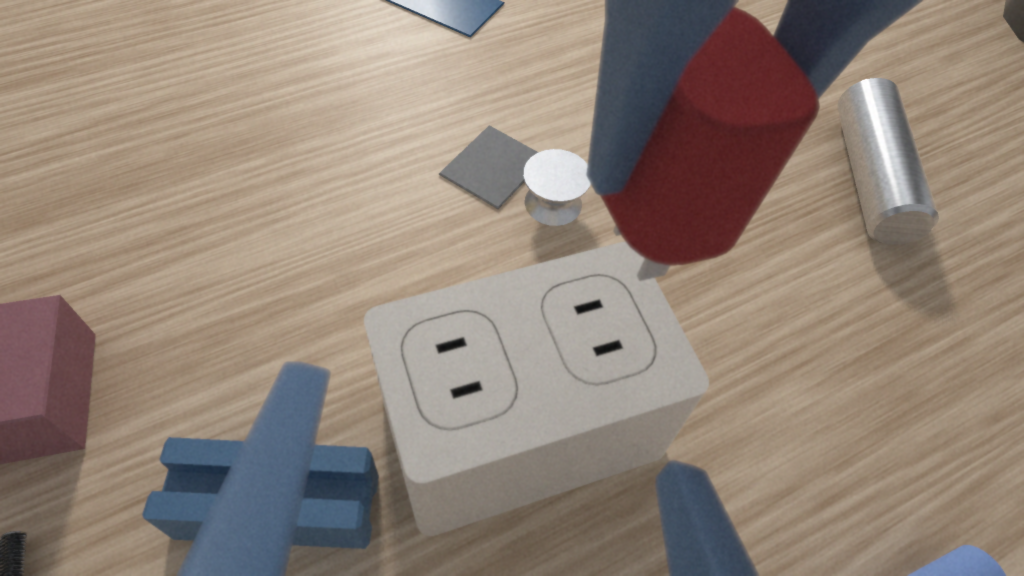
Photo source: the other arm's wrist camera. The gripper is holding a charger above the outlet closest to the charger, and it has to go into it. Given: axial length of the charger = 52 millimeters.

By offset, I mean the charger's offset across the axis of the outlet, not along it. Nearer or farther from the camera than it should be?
farther
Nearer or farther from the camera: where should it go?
nearer
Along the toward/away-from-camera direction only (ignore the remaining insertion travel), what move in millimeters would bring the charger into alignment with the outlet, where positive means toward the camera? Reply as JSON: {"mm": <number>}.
{"mm": 2.9}
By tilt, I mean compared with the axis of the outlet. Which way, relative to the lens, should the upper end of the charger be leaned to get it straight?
Toward the lens
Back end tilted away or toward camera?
away
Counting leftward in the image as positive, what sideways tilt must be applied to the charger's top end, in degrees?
4°
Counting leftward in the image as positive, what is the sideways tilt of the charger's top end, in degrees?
-4°
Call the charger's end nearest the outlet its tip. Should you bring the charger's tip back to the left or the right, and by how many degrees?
The right, 4°
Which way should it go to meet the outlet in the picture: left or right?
Left
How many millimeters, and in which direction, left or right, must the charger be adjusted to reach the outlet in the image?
3.7 mm, left
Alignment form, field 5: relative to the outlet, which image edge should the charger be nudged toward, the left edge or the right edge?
Left edge
